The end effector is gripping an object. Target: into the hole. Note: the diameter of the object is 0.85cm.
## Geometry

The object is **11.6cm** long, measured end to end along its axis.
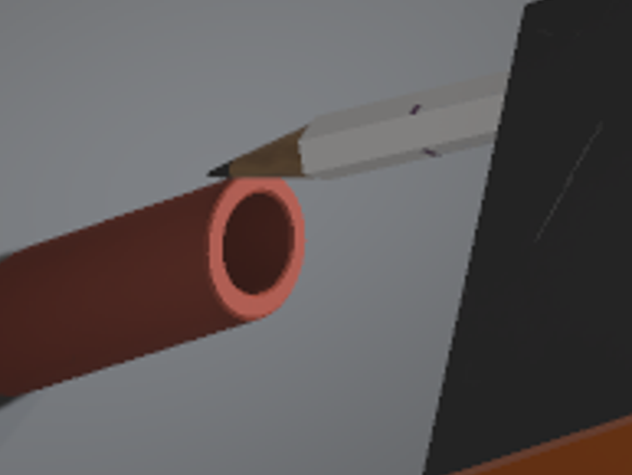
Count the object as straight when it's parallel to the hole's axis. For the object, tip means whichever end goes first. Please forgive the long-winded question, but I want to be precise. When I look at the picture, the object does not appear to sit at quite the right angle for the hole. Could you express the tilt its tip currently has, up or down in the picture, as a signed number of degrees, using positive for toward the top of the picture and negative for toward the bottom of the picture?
+4.9°
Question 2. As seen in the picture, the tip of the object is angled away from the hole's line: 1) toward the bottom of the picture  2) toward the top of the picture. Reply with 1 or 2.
2
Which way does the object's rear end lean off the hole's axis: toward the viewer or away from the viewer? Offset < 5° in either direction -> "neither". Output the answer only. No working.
neither
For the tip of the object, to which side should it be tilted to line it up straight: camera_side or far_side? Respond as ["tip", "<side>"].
["tip", "camera_side"]
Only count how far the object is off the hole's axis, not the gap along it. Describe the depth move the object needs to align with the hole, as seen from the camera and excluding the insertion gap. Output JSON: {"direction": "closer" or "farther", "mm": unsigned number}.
{"direction": "farther", "mm": 11.5}
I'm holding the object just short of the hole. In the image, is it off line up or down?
up
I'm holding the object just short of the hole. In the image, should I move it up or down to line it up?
down
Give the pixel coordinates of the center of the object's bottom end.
[209, 174]
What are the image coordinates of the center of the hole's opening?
[260, 241]
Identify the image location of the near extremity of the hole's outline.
[225, 255]
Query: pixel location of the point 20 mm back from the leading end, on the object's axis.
[332, 145]
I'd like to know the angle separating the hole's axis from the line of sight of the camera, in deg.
49.8
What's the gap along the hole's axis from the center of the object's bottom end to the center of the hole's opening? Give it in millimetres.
3.2 mm
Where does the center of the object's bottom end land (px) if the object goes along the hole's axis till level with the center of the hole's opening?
[189, 181]
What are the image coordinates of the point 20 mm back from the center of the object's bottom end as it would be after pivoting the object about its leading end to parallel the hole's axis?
[335, 131]
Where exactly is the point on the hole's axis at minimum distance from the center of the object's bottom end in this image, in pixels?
[279, 235]
